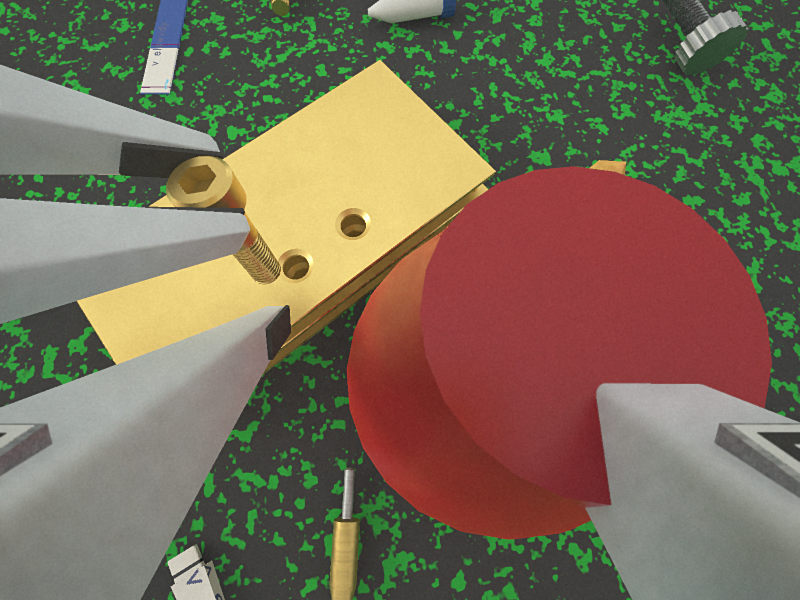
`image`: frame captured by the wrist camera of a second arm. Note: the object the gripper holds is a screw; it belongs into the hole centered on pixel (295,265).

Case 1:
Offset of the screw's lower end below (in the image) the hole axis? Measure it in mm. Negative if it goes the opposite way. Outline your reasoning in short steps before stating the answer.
Tip at (266, 271), hole at (295, 265)
Gap along the axis ≈ 21.0 mm
Pushed straight in, it lands at (283, 291)
Its miss has a component of 26.2 px toward the bottom of the picture
Scale that way ≈ 2.46 px/mm
Offset = 26.2 / 2.46 = 10.7 mm
Answer: 10.7
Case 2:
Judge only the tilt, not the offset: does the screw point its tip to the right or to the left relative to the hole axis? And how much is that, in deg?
Right, 3 deg
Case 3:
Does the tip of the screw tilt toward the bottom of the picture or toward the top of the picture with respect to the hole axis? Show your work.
Tip at (266, 271)
30 mm back along its center line: (227, 218)
If it were straight, that would be at (231, 229)
The difference has a component of 11.4 px toward the top of the picture
At about 3.47 px/mm, that's 11.4 / 3.47 = 3.3 mm
Its back end leans asin(3.3 / 30) = 6° that way, so its tip points toward the bottom of the picture
Answer: Down
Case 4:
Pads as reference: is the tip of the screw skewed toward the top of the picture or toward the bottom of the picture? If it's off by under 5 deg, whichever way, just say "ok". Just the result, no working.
Down
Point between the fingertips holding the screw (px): (228, 193)
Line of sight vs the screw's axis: 34 deg
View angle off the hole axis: 26 deg
